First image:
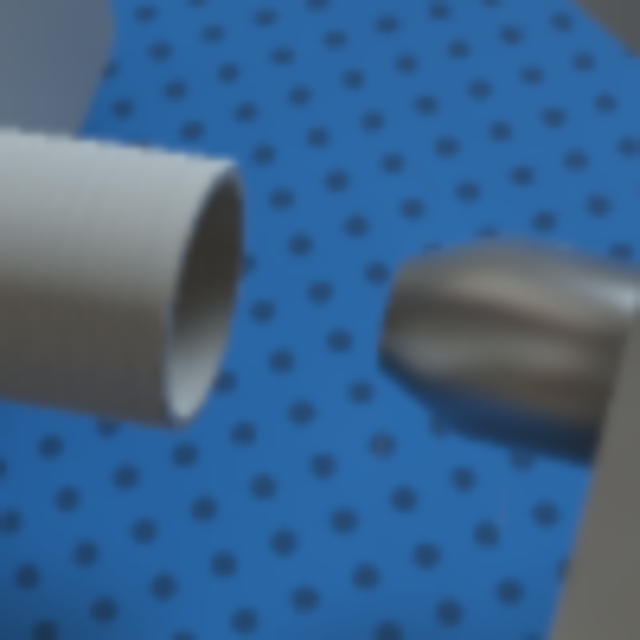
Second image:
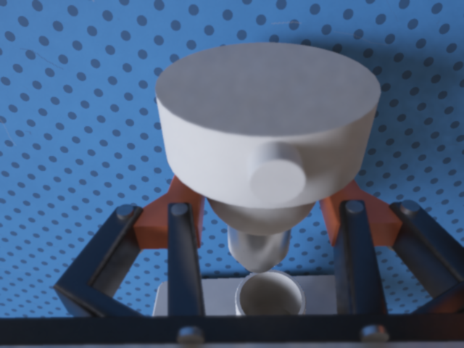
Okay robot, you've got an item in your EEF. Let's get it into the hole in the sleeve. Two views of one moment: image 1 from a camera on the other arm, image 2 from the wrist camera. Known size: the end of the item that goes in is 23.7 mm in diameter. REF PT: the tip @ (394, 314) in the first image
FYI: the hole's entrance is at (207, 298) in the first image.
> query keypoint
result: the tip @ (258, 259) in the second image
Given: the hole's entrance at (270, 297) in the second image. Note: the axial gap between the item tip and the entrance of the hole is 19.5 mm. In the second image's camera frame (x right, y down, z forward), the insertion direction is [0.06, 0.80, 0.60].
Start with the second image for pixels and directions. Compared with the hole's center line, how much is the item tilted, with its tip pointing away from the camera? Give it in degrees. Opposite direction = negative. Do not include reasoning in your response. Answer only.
2

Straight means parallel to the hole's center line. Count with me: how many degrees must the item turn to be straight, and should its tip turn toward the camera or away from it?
2 degrees, toward the camera.

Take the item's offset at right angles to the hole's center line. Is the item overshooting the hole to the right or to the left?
left

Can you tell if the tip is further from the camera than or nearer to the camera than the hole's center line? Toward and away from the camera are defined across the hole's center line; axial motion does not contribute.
Further

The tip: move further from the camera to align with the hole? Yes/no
No

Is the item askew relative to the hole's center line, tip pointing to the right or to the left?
Left
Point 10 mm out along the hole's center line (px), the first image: (296, 314)
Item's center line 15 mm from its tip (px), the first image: (526, 344)
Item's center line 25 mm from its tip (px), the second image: (259, 216)
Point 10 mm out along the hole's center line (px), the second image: (270, 283)
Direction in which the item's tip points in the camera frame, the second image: [0.02, 0.78, 0.63]
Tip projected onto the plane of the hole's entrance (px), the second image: (258, 288)
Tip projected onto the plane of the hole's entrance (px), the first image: (225, 282)

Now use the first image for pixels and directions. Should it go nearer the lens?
Yes

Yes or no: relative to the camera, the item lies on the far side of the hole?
Yes
